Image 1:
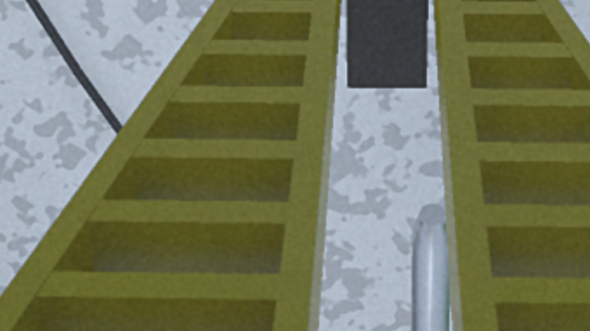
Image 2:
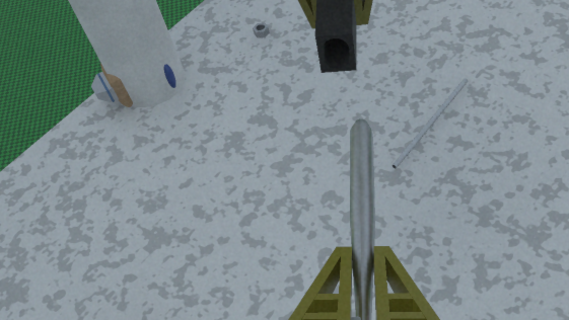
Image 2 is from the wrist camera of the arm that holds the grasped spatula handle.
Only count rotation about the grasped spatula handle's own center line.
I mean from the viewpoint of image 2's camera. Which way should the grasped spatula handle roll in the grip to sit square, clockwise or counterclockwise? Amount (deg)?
clockwise, 7 deg
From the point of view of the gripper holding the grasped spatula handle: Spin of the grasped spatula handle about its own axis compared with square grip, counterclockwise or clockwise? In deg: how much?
counterclockwise, 7 deg
